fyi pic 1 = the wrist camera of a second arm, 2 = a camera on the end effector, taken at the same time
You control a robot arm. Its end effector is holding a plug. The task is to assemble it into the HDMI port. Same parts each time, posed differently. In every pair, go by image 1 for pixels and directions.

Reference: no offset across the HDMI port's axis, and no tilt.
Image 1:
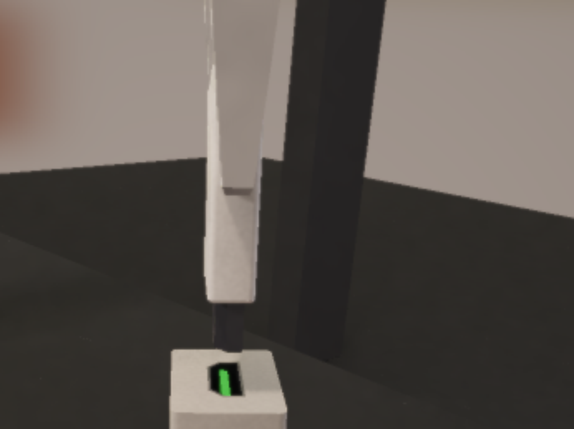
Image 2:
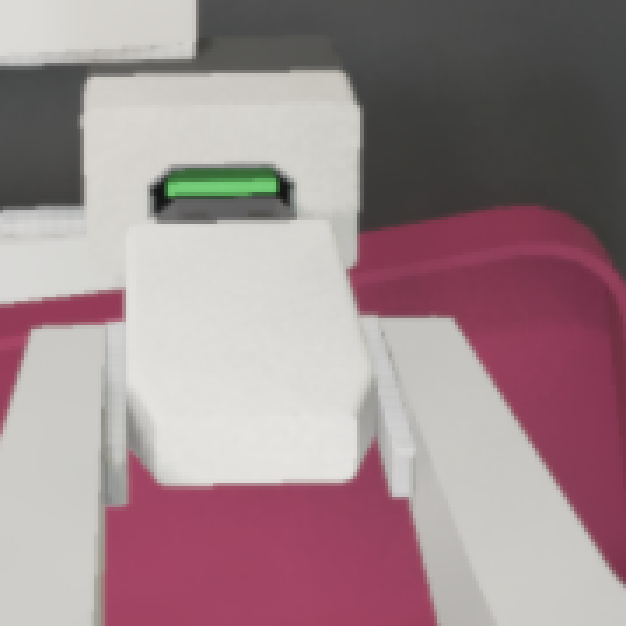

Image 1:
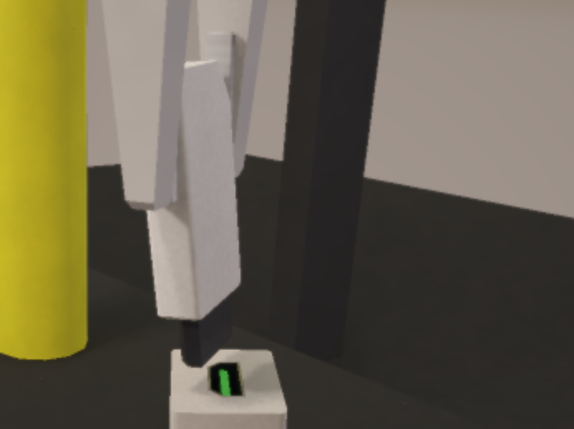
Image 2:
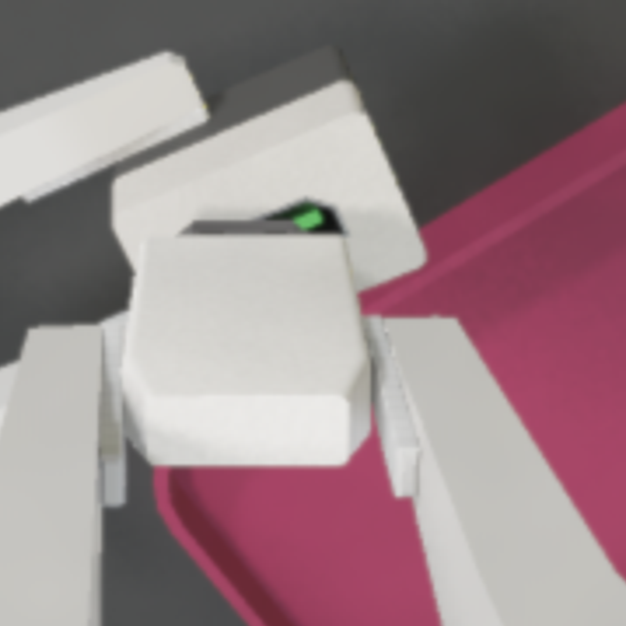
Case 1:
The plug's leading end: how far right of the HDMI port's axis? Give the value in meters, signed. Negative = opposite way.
-0.0034
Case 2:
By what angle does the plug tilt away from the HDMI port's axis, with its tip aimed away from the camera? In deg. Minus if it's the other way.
+1
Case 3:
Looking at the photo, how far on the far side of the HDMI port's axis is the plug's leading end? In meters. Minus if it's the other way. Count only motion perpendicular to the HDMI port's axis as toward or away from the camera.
-0.0021
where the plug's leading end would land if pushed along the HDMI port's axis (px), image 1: (204, 382)
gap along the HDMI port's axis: 0.0057 m

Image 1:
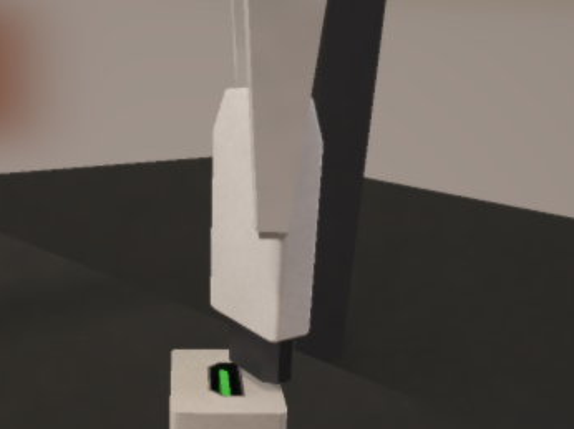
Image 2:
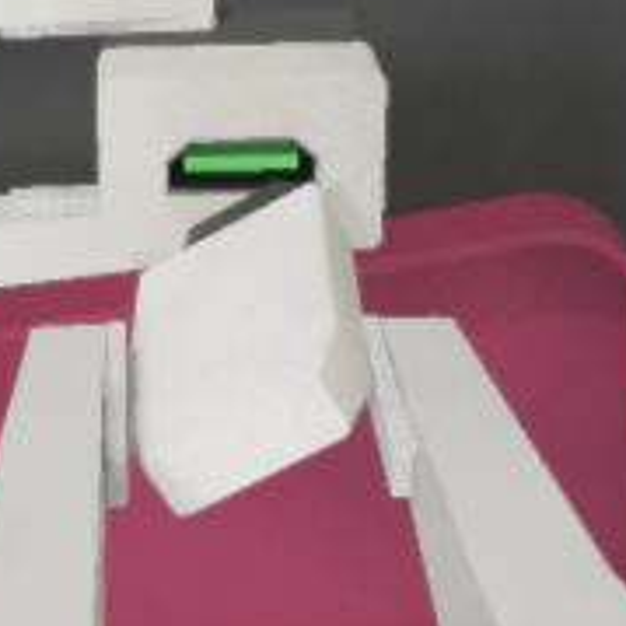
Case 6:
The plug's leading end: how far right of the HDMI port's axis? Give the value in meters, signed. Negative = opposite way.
+0.0051
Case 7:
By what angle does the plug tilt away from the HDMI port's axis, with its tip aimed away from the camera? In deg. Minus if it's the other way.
+3
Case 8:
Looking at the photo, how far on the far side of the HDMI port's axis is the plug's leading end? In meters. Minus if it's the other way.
+0.0005
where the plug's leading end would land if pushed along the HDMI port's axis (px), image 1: (254, 378)
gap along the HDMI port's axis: 0.0018 m

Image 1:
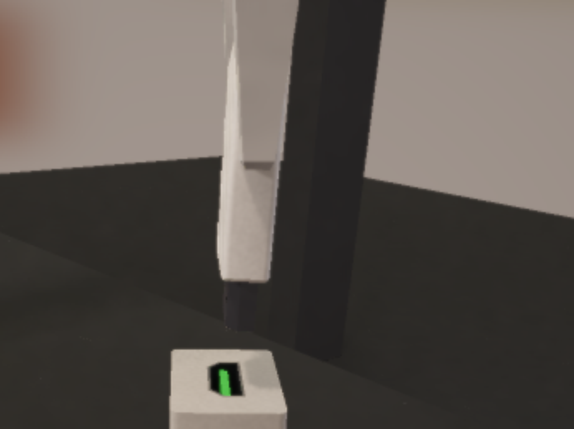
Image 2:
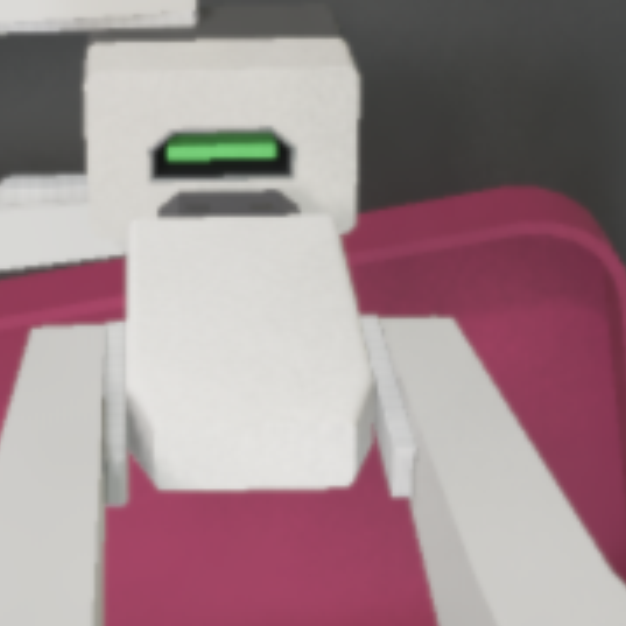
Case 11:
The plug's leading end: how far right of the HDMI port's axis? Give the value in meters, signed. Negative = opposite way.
+0.0017
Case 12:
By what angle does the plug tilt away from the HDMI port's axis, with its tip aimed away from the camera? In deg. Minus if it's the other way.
0
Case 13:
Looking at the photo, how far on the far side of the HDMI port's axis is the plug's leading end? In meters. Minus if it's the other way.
+0.0001
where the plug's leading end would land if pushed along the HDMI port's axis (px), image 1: (234, 378)
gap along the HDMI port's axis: 0.0109 m

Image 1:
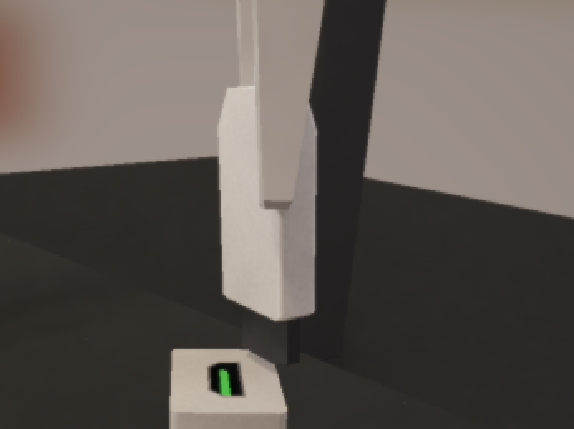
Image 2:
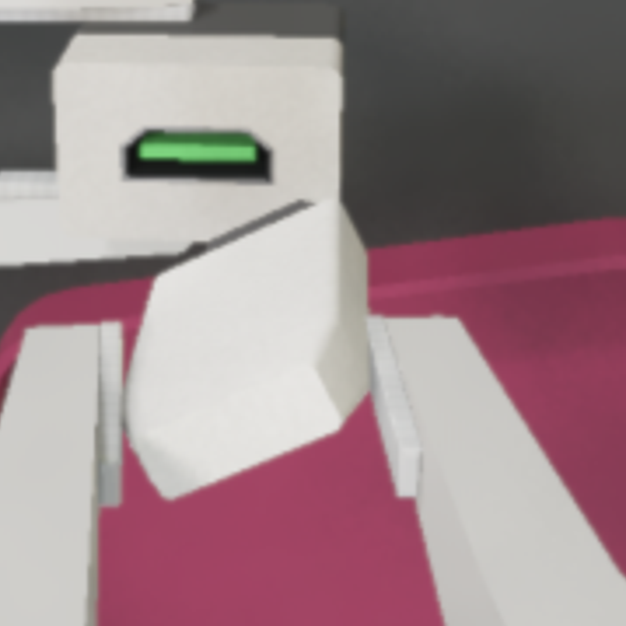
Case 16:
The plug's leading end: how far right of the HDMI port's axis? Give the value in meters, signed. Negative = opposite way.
+0.0072
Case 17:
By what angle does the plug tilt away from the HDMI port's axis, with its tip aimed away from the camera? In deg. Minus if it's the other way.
-1
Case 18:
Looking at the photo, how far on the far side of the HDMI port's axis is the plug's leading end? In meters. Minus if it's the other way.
+0.0076
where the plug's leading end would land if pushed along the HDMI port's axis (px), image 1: (266, 364)
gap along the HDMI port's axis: 0.0020 m
